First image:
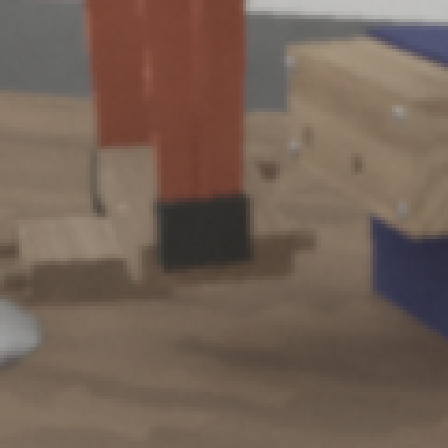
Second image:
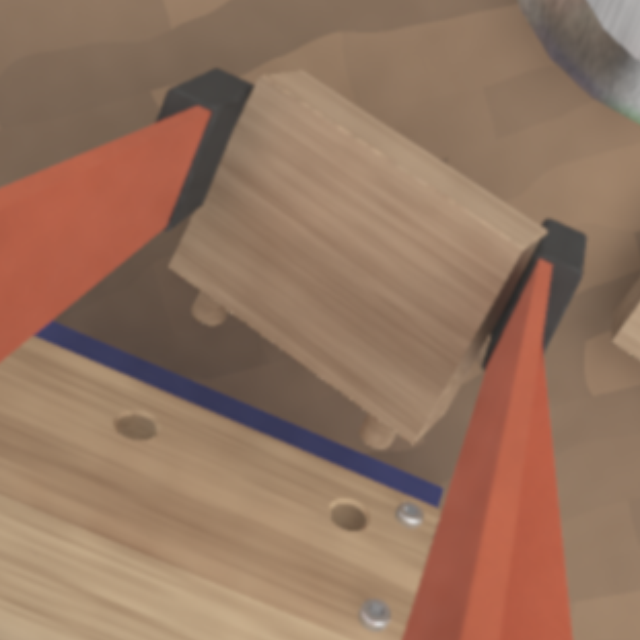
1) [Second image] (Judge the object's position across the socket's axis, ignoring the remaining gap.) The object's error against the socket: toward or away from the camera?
Away

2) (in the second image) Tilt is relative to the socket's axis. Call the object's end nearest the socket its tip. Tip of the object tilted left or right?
Left

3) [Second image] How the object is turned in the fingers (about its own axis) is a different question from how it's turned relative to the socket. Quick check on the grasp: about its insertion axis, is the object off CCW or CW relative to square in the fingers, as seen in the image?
CW

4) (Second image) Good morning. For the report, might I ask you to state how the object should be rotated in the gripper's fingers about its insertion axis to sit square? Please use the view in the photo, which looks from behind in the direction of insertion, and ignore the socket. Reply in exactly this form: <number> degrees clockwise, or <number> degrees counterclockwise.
16 degrees counterclockwise

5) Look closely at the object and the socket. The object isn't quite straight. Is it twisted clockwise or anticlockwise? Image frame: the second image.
clockwise

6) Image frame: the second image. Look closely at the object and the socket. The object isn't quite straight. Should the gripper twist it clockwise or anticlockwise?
anticlockwise

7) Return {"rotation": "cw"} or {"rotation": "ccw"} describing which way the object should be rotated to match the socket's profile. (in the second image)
{"rotation": "ccw"}
